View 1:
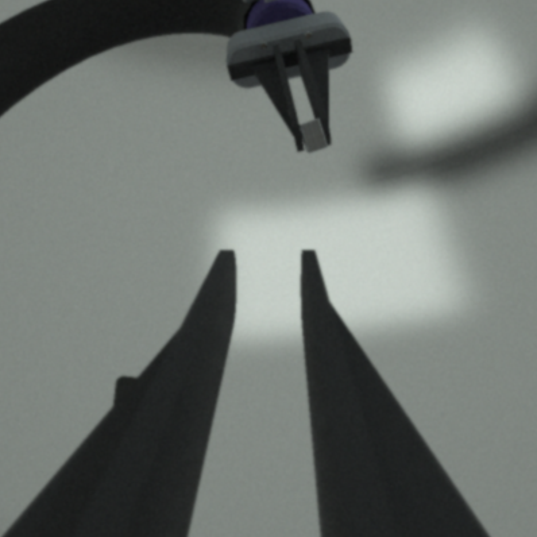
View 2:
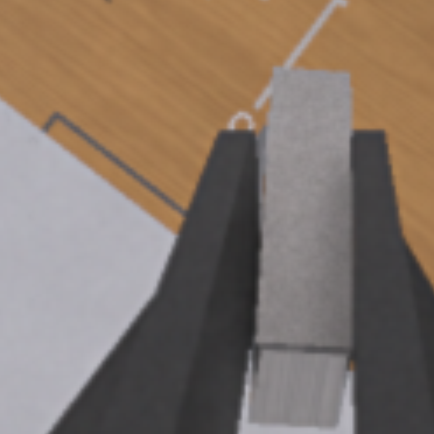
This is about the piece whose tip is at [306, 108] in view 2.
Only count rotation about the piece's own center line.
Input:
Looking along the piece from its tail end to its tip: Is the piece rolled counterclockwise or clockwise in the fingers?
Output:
Clockwise

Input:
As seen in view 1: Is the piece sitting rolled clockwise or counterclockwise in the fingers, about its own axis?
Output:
Counterclockwise

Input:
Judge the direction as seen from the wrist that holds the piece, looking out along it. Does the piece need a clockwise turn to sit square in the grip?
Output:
No
